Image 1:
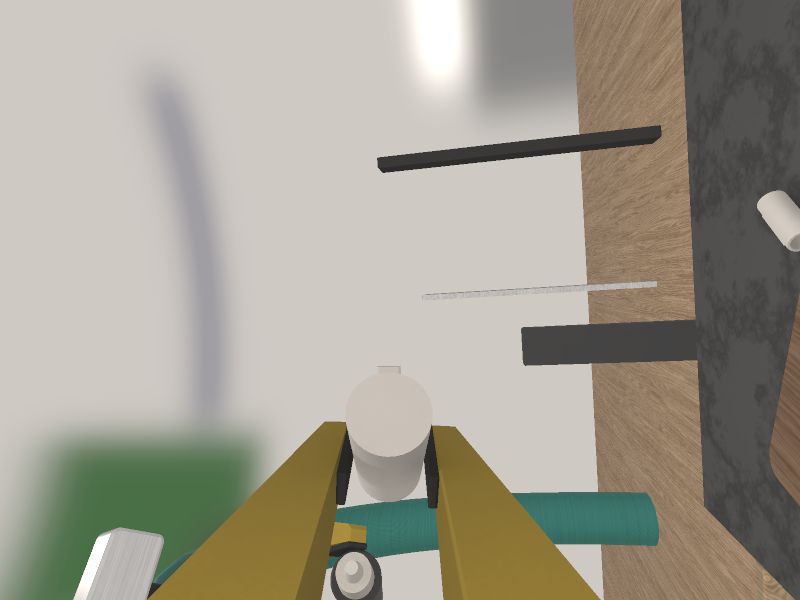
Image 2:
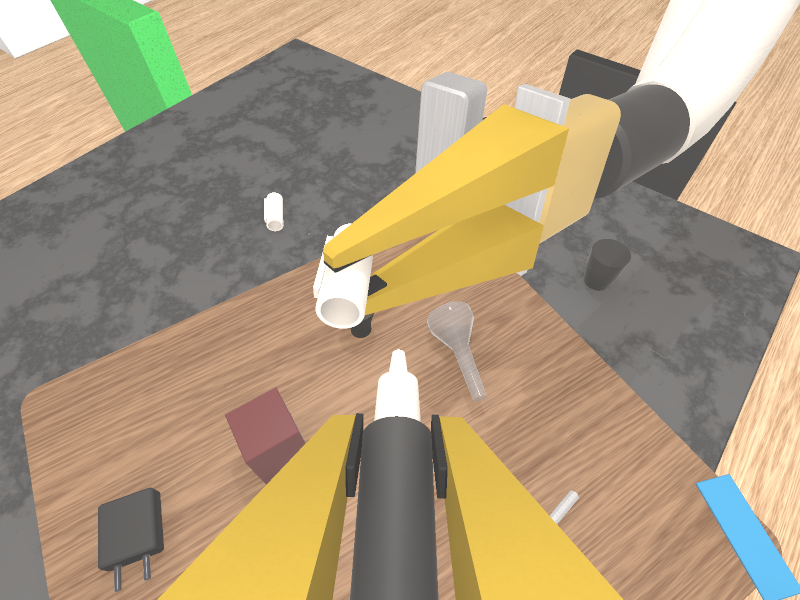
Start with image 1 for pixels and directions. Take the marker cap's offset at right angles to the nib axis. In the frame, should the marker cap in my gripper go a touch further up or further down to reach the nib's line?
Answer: down

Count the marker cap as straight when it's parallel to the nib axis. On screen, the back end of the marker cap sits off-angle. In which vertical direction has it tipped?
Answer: Down

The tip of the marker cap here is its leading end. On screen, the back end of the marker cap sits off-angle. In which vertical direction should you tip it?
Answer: Up

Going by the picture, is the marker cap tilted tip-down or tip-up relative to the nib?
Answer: tip-up

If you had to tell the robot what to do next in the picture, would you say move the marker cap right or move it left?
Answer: I'd say move it left.
